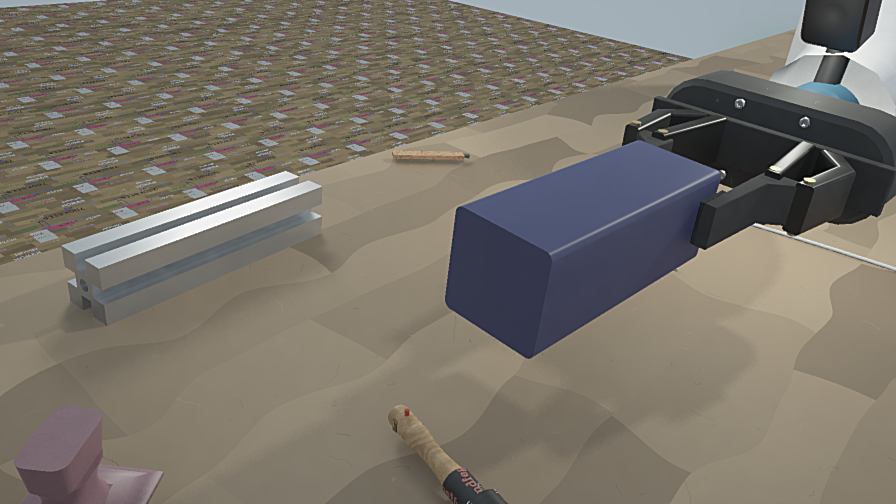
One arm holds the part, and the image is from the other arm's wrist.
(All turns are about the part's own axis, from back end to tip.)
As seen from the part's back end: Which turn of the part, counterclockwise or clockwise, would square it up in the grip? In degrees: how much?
2 degrees clockwise
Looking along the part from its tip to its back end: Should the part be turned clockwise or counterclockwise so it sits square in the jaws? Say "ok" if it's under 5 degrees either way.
ok
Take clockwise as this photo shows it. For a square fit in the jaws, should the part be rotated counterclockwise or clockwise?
counterclockwise
